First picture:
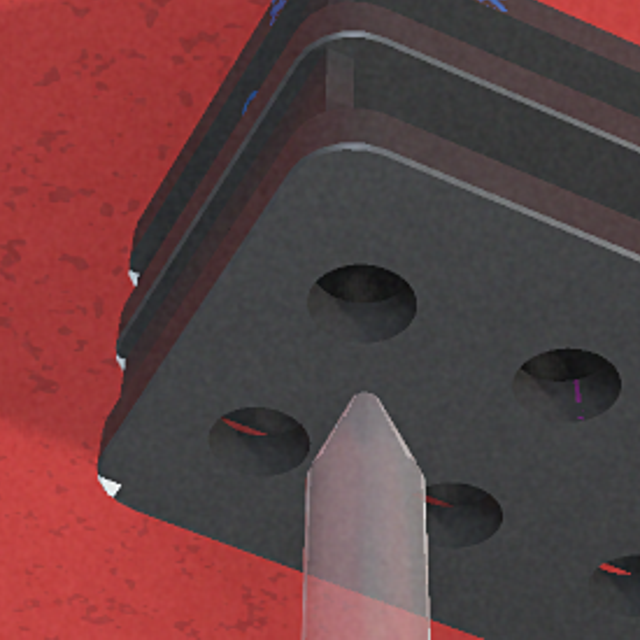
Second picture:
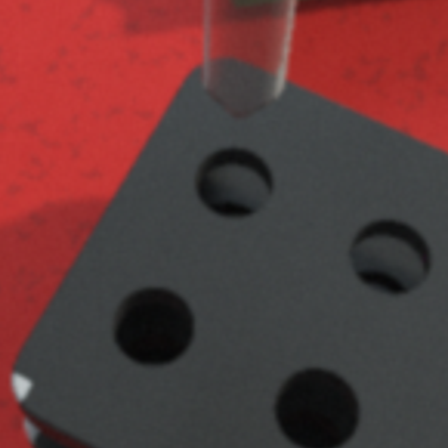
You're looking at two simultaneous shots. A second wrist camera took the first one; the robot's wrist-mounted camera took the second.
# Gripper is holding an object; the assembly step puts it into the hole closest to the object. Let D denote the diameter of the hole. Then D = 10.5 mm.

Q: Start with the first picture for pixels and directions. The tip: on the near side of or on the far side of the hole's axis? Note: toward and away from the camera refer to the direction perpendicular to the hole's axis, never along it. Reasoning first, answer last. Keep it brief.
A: The first picture: tip at (365, 401), hole at (361, 304)
The second picture: tip at (240, 111), hole at (234, 182)
Let g be the gap along the axis, d the offset away from the first picture's camera, and s the offset to the right in the first picture
s ≈ 0.3 mm
In the first picture it looks 8.4 mm out along the axis: 0.7 g + 0.71 d = 8.4
In the second picture it looks 8.9 mm out along the axis: 0.44 g - 0.89 d + 0.09 s = 8.9
Solving: g = 14.7 mm, d = -2.7 mm
Final answer: Near side

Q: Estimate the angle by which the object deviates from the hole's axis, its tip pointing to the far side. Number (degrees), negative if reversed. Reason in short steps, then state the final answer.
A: Tip at (365, 401)
20 mm back along its center line: (365, 596)
If it were straight, that would be at (365, 596)
The difference has a component of 0.0 px to the far side
At about 7.99 px/mm, that's 0.0 / 7.99 = 0.0 mm
Its tail end leans asin(0.0 / 20) = 0° that way
Final answer: 0

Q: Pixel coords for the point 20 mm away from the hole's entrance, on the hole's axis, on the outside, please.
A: (361, 470)

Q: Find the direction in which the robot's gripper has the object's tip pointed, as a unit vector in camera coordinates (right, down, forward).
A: [0.09, -0.56, 0.82]

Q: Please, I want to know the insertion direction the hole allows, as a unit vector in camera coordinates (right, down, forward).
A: [0.09, -0.56, 0.82]

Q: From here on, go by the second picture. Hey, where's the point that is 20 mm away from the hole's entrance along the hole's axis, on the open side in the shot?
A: (240, 109)

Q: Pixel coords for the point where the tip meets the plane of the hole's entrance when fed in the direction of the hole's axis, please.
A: (235, 163)

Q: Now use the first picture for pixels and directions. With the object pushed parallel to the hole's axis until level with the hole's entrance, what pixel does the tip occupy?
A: (365, 283)
